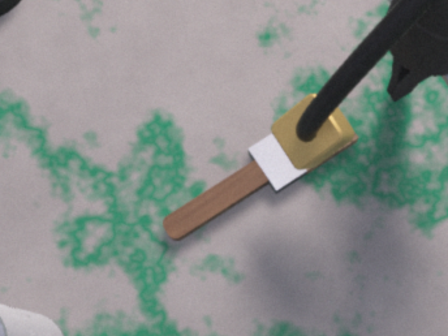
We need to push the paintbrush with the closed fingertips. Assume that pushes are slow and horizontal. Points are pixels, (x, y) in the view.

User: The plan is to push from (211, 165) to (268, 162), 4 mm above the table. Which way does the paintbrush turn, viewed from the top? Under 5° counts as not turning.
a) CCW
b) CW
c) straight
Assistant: c
